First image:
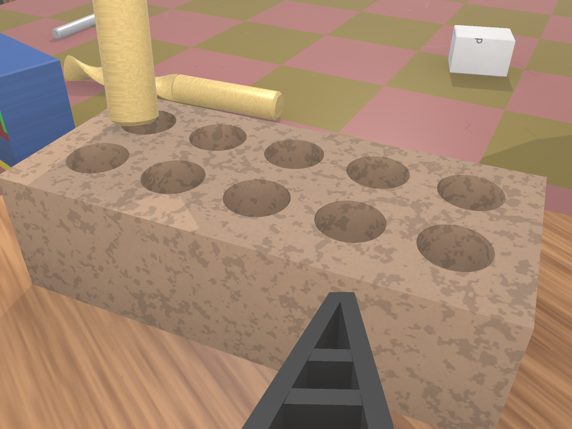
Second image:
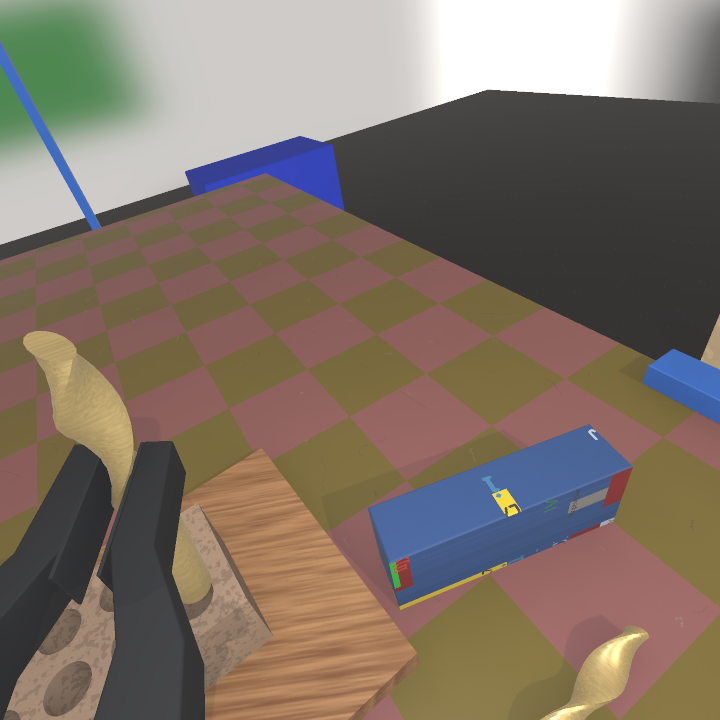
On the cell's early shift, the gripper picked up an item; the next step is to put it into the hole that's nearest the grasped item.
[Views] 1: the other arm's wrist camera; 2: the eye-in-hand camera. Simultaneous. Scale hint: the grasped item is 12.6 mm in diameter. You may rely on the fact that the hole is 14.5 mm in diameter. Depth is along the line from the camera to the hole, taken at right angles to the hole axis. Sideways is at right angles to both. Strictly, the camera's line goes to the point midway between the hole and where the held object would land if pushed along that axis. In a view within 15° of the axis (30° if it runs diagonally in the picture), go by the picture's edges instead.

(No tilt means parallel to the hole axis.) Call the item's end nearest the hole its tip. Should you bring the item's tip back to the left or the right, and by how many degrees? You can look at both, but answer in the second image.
The right, 3.4°

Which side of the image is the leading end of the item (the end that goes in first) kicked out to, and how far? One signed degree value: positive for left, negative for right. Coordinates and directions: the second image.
3.4°

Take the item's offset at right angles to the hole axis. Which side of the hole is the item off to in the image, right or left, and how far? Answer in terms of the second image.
Right, 2.6 mm

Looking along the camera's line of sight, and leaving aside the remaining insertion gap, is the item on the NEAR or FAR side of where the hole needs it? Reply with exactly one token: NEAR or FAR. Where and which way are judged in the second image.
FAR

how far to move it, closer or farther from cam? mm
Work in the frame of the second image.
closer, 2.6 mm

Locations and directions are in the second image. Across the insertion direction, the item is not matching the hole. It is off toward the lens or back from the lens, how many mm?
Back from the lens, 2.6 mm.

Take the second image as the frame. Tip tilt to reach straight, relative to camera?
11.6° toward the camera.

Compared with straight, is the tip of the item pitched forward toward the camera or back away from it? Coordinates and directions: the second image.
The tip is pitched back away from the camera.
